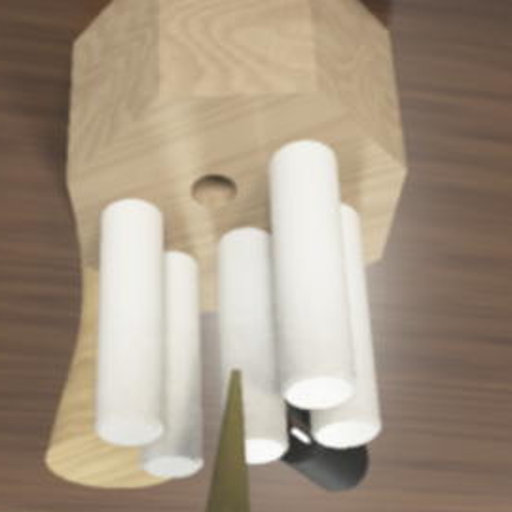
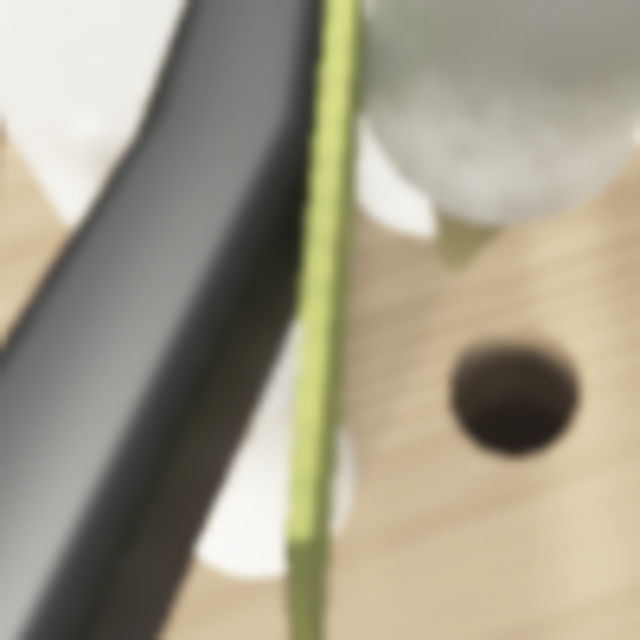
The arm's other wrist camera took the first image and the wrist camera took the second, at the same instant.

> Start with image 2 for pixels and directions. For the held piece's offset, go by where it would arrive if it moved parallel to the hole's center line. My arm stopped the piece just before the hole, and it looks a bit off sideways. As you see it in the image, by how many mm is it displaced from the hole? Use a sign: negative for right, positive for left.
+3.6 mm
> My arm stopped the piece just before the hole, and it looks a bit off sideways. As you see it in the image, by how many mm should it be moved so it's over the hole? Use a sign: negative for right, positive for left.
-3.6 mm
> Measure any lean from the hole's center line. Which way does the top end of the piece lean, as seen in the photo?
Right
